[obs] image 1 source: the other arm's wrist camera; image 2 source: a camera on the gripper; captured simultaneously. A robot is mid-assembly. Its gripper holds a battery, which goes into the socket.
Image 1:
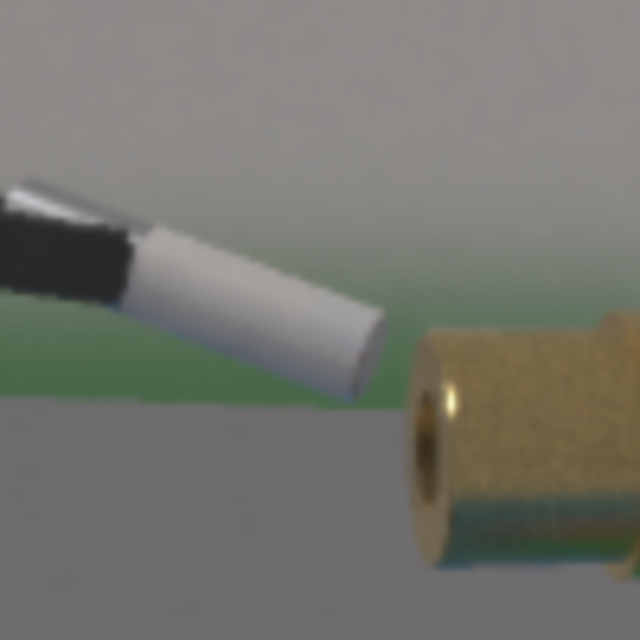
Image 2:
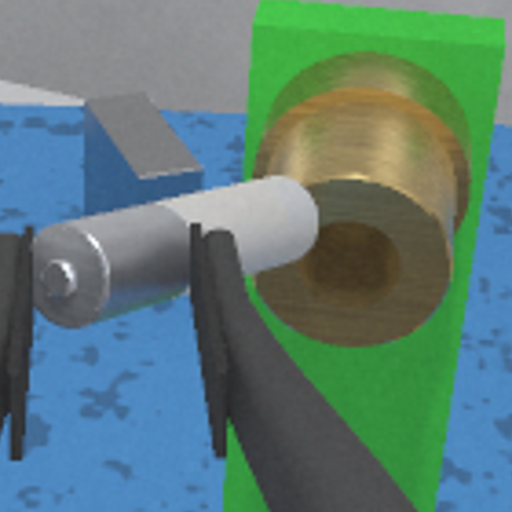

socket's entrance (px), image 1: [427, 450]
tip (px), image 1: [371, 359]
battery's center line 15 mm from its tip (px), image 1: [245, 310]
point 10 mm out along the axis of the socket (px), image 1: [334, 452]
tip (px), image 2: [280, 218]
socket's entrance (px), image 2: [349, 265]
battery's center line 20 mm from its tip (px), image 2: [193, 242]
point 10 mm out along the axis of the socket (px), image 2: [343, 308]
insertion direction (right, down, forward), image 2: [0.20, -0.51, 0.84]
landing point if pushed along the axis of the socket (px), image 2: [285, 200]
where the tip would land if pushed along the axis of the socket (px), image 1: [413, 358]

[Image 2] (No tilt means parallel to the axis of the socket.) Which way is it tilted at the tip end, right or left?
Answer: right

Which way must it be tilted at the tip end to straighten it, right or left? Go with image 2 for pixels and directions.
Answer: left

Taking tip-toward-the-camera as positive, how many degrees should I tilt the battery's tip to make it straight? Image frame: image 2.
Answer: 16.8 degrees

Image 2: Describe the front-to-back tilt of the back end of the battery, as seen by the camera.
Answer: Leaning toward the camera

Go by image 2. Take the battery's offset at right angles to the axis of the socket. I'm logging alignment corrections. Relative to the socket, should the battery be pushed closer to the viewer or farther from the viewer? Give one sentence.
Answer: It should be pushed farther from the viewer.

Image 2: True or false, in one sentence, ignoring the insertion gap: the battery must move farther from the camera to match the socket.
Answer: True, it must move farther from the camera.
